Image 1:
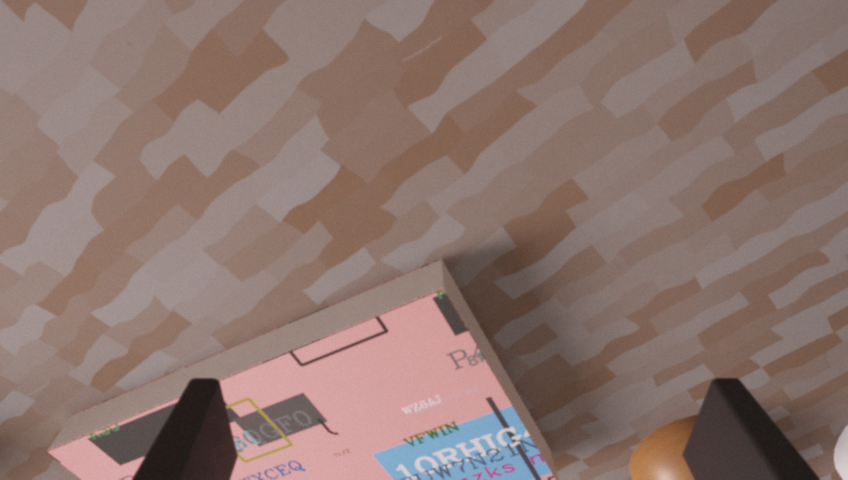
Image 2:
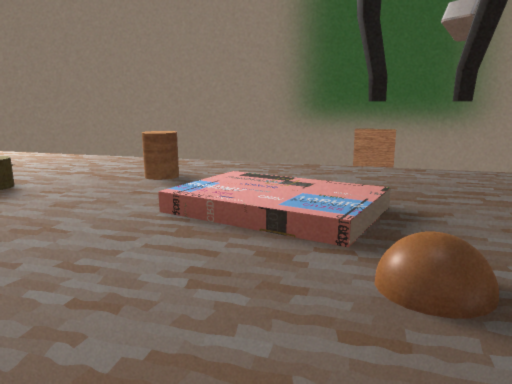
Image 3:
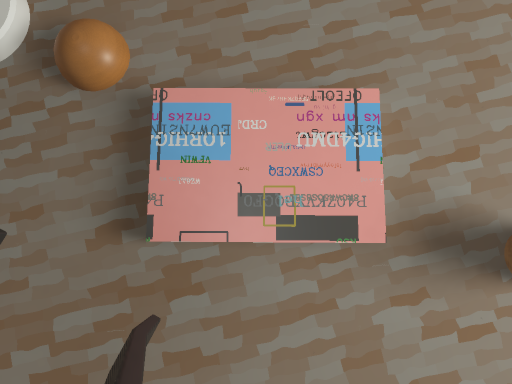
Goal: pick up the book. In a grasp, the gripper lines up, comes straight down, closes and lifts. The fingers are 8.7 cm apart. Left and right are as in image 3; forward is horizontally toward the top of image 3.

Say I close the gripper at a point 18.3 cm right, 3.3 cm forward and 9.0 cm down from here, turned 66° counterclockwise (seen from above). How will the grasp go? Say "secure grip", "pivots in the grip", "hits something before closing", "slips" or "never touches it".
slips
